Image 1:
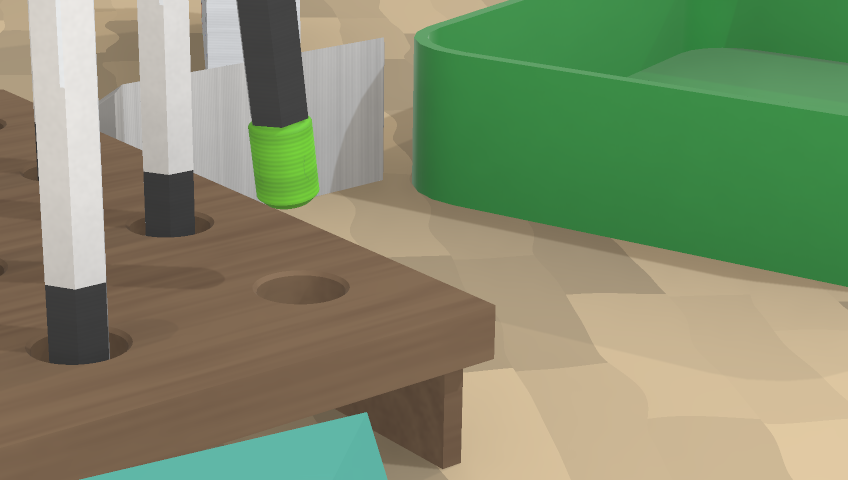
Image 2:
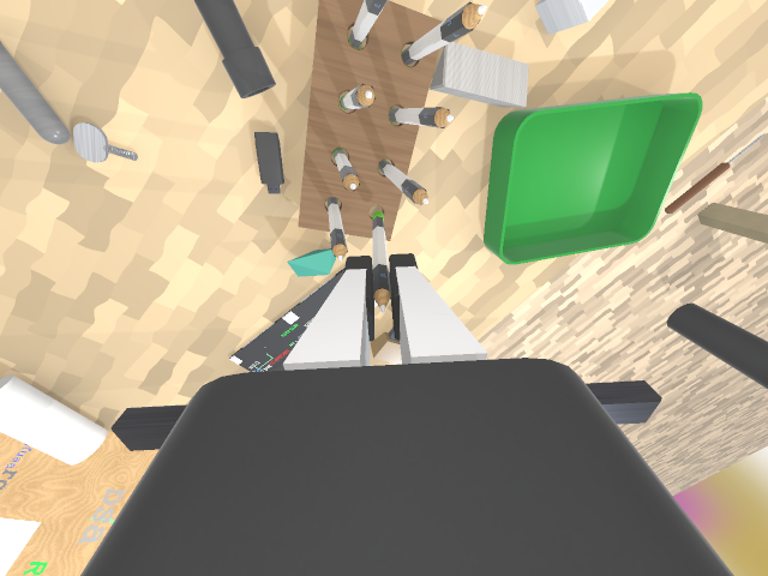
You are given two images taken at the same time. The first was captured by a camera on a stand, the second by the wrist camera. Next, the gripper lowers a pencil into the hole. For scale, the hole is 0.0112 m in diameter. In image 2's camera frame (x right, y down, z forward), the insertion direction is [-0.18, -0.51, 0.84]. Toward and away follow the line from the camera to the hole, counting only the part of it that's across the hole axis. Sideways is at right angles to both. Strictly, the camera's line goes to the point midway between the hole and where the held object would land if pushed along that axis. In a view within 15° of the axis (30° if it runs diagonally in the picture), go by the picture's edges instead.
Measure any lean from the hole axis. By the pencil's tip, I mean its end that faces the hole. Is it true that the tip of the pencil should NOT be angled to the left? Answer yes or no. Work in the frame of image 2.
no
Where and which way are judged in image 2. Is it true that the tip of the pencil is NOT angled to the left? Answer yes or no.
yes
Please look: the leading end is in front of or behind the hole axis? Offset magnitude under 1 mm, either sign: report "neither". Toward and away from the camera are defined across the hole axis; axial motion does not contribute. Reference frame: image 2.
in front
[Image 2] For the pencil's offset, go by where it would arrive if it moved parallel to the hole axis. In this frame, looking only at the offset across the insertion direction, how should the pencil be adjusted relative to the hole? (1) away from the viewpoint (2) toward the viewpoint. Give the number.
1
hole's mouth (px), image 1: [301, 286]
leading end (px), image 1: [288, 199]
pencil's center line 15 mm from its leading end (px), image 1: [275, 86]
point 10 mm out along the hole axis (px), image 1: [300, 211]
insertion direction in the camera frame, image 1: [-0.01, 0.95, 0.32]
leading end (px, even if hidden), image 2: [378, 216]
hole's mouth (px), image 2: [376, 213]
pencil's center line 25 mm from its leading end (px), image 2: [378, 228]
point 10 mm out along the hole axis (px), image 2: [378, 217]
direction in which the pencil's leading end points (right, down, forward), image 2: [-0.03, -0.52, 0.85]
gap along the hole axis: 11 mm
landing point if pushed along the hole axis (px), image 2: [375, 211]
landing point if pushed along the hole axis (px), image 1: [289, 286]
